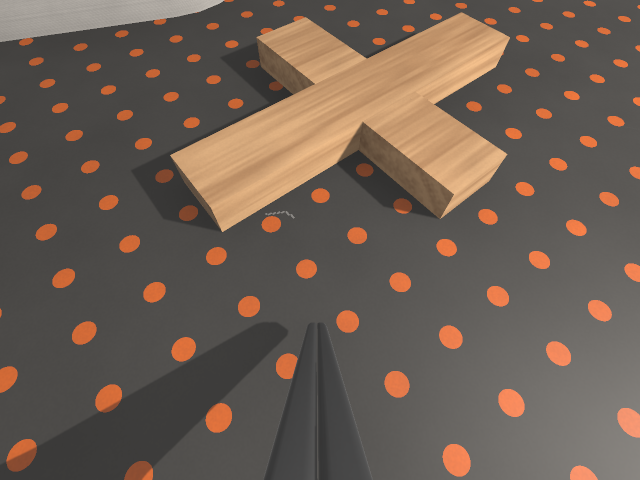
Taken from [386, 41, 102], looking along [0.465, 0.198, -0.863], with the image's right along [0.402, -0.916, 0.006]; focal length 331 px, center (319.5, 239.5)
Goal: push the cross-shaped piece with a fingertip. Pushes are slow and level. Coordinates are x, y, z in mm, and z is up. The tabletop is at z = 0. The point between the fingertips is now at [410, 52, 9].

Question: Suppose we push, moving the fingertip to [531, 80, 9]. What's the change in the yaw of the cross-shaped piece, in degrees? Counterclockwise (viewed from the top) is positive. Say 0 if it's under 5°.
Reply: 0
